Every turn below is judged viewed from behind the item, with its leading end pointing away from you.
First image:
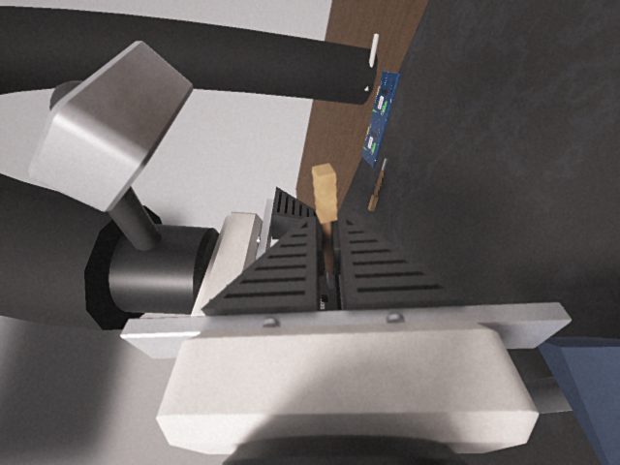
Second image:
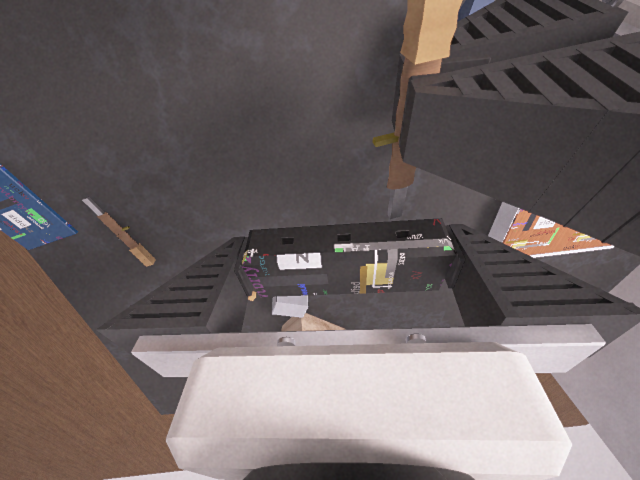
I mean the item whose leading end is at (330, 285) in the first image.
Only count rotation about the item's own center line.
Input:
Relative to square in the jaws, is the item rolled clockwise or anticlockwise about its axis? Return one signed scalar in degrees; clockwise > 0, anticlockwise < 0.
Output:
-15
